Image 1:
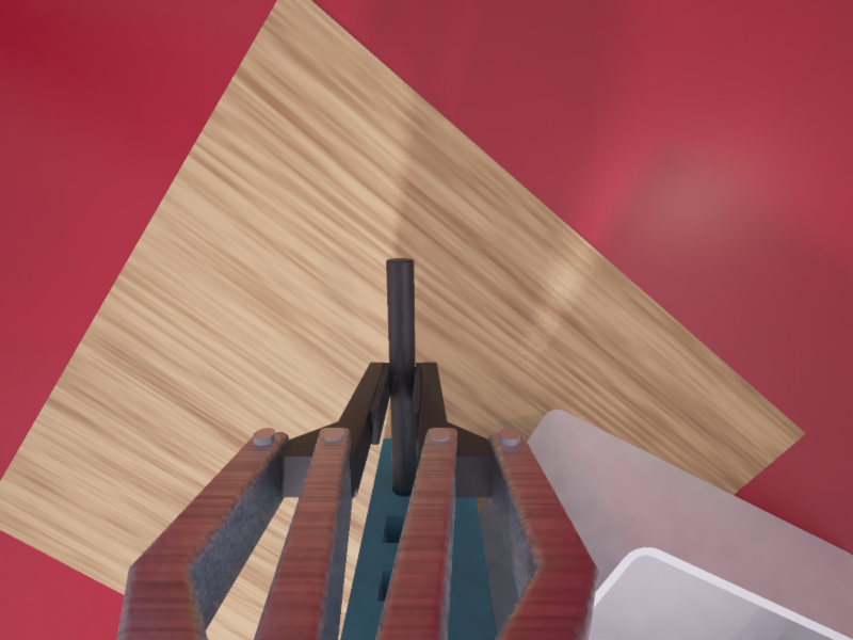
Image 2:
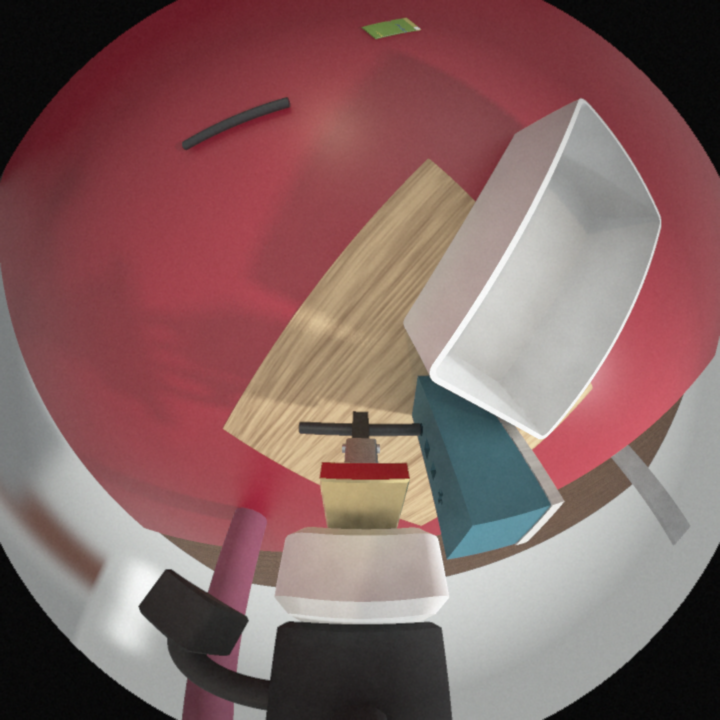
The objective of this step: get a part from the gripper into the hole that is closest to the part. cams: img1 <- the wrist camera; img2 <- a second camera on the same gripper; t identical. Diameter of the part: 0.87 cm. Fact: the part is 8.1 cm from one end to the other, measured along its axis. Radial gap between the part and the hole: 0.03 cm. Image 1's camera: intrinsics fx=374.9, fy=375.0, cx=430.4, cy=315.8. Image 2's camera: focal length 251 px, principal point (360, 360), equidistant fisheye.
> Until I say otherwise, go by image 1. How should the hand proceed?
It's lined up and straight, so guide it straight in.
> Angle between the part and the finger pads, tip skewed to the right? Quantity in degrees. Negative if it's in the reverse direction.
0
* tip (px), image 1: (404, 484)
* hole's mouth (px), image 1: (404, 487)
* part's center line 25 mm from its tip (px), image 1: (403, 423)
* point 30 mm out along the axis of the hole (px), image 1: (403, 413)
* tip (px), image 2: (419, 429)
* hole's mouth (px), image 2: (421, 429)
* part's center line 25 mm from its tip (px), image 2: (383, 429)
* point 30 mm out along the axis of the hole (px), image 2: (377, 430)
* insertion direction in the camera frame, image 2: [1.00, 0.02, 0.00]
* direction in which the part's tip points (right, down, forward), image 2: [1.00, 0.02, 0.00]
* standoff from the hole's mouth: 1.0 mm
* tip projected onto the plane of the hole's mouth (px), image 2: (421, 429)
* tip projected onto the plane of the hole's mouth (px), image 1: (404, 486)
